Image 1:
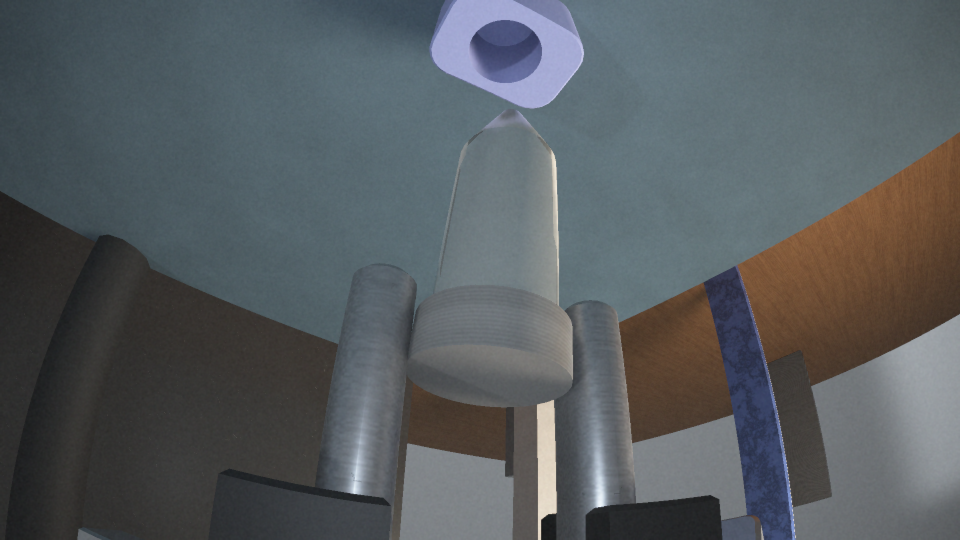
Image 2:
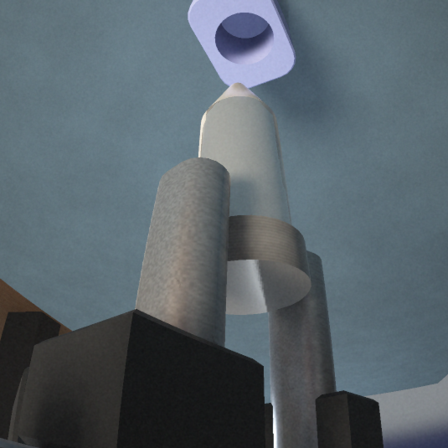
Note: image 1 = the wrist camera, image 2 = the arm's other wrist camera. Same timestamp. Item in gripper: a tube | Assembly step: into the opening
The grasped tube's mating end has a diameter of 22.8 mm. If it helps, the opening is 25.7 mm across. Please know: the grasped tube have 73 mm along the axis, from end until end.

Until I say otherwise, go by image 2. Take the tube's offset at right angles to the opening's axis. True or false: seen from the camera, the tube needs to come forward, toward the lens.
True

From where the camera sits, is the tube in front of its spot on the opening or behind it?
behind

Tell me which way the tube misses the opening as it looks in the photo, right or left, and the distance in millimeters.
Left, 1.9 millimeters

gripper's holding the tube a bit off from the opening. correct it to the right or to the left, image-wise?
to the right

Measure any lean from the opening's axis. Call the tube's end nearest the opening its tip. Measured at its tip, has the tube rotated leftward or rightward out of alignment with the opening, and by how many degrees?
Leftward, 3°

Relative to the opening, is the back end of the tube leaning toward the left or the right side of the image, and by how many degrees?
Toward the right side, 3 degrees

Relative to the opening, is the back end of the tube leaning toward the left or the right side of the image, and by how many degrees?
Toward the right side, 3 degrees

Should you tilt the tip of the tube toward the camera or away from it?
away

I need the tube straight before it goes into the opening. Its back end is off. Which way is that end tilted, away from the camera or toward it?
Away from the camera.
